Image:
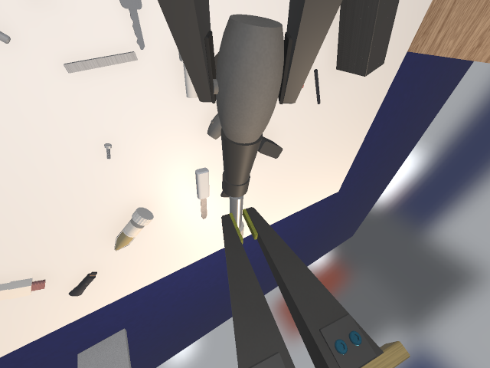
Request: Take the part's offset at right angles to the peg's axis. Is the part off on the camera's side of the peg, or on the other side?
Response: the camera's side
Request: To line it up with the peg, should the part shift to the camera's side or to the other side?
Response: the other side
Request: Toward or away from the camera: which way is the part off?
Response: Toward the camera
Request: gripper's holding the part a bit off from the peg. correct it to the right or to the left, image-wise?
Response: to the right
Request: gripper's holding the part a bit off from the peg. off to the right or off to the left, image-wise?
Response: to the left
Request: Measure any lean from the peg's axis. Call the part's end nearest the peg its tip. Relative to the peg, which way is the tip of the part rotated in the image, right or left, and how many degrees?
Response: Left, 4 degrees
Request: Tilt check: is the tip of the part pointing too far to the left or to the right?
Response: left
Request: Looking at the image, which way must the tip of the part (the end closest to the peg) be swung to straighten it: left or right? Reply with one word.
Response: right
